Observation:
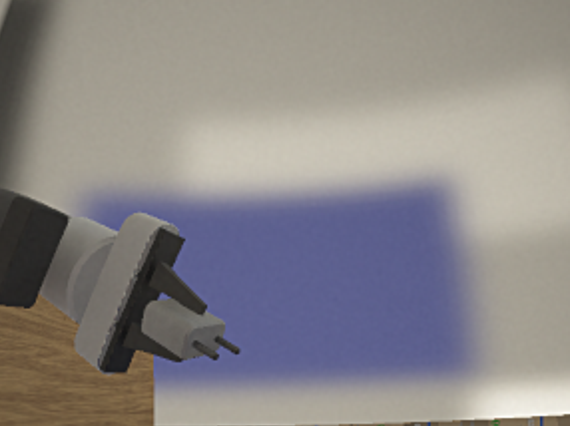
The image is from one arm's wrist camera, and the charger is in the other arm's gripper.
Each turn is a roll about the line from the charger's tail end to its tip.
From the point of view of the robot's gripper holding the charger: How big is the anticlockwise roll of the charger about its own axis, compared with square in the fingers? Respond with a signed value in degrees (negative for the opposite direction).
-16.4
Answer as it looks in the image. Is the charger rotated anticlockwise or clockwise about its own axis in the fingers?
Anticlockwise
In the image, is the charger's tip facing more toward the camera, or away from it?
Toward
